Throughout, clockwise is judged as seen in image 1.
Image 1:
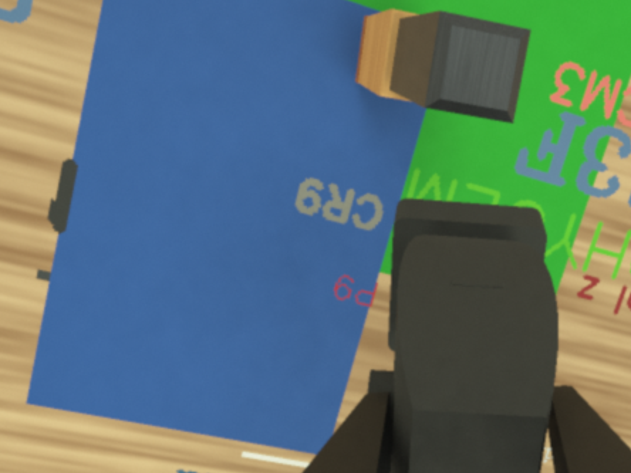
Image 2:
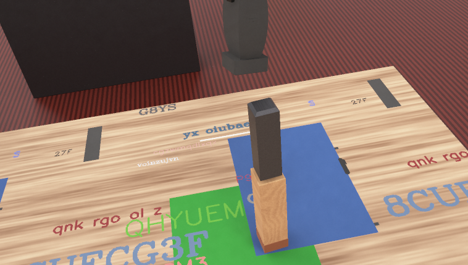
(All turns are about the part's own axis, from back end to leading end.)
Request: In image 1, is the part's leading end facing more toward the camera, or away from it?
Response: away
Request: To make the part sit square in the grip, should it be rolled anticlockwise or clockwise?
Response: anticlockwise
